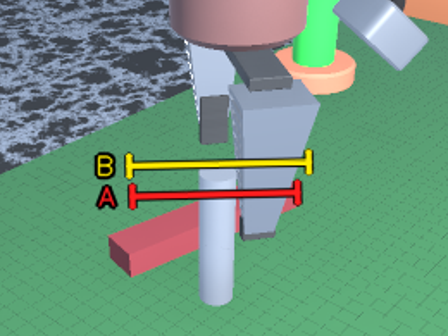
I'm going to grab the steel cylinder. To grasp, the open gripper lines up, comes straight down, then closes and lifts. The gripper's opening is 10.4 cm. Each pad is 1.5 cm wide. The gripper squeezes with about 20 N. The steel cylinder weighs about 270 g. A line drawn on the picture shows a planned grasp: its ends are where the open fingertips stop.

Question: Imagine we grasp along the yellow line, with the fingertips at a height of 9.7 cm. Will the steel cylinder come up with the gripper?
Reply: No
